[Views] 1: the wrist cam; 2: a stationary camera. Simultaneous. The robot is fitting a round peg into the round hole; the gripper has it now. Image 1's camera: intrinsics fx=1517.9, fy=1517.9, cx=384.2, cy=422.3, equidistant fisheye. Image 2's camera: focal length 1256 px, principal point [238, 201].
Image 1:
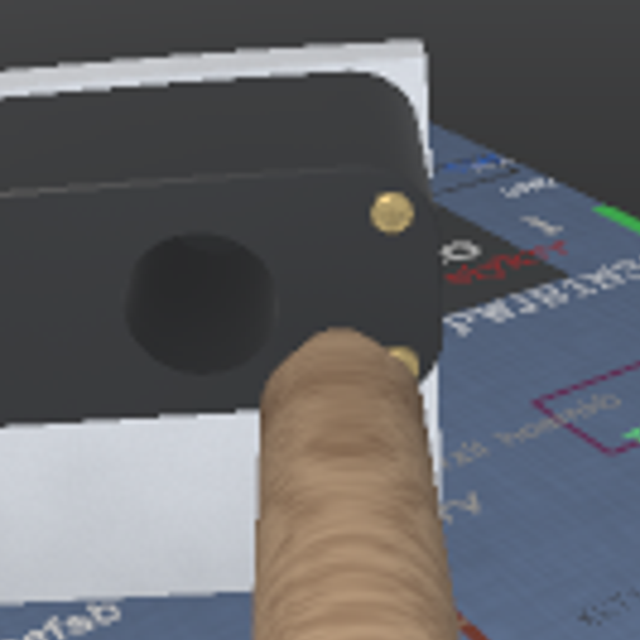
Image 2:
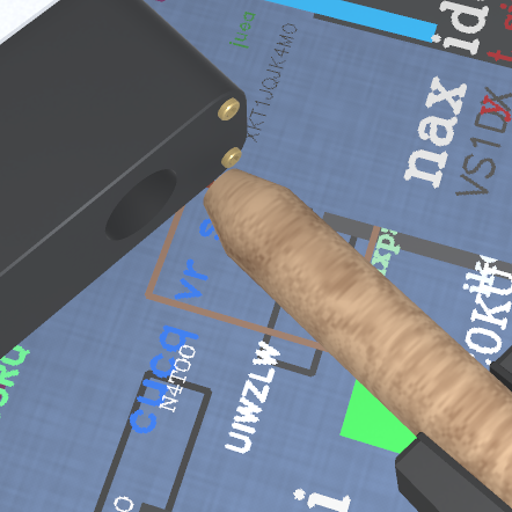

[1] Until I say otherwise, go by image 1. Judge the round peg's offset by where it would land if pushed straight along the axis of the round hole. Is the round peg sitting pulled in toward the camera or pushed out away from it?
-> Pushed out away from the camera, 4.5 mm.
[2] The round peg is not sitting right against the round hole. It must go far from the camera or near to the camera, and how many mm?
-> Near to the camera, by 4.5 mm.
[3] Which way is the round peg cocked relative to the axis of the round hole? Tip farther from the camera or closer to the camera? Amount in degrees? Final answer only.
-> Farther, 1°
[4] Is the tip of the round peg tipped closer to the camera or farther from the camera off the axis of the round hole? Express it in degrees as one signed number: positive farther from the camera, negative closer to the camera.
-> 1
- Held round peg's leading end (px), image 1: [339, 367]
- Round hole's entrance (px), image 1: [200, 305]
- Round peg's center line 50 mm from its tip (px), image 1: [354, 630]
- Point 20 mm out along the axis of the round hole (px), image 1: [188, 387]
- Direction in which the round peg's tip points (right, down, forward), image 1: [-0.05, -0.49, 0.87]
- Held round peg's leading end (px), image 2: [221, 187]
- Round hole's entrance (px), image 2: [141, 205]
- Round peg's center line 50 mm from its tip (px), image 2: [404, 358]
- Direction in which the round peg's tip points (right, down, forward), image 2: [-0.69, -0.64, 0.34]
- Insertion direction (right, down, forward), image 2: [-0.68, -0.65, 0.33]
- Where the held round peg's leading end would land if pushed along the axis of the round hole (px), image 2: [203, 170]
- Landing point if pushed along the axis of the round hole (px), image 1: [338, 346]
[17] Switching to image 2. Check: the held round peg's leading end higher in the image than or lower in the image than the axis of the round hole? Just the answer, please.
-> Higher
